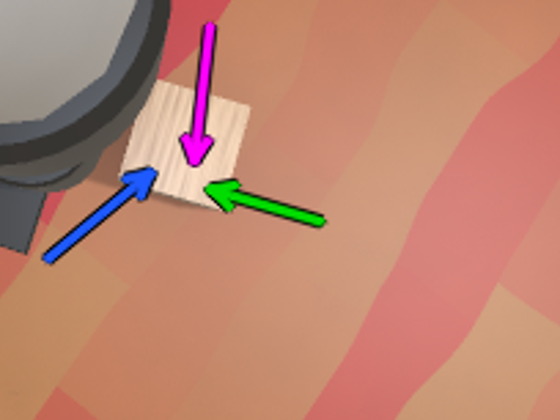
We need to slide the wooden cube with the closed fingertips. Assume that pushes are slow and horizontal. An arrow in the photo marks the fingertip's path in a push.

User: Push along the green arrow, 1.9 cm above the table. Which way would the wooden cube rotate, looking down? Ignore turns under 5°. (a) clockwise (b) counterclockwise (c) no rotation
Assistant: a
